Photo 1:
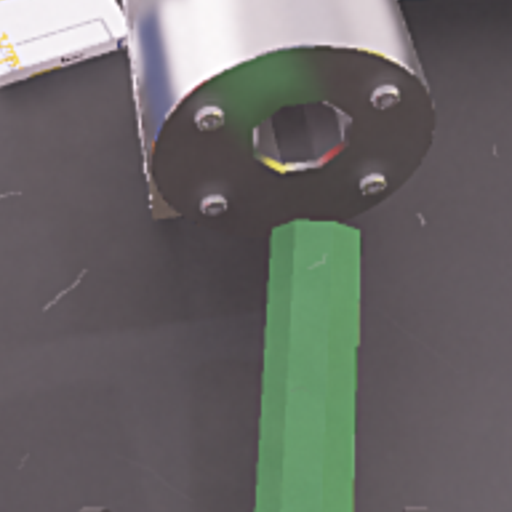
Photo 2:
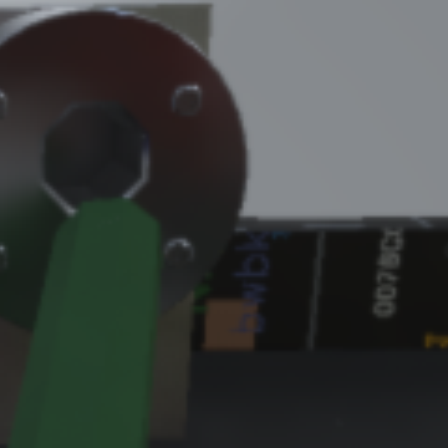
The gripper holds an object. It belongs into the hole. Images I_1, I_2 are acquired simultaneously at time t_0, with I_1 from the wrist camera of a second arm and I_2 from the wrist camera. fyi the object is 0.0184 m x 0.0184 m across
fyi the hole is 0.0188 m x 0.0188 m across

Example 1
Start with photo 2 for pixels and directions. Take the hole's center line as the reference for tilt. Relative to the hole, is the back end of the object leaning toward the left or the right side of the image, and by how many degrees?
Toward the left side, 12.3 degrees

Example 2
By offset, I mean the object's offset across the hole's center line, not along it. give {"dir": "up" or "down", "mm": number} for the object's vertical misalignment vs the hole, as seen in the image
{"dir": "down", "mm": 13.7}

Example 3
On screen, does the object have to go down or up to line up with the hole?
Up

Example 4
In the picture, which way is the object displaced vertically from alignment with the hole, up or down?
Down

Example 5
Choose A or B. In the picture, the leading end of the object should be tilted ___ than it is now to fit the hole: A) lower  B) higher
A

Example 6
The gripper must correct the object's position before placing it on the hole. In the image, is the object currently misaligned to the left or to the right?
To the right

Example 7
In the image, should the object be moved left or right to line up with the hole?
Left
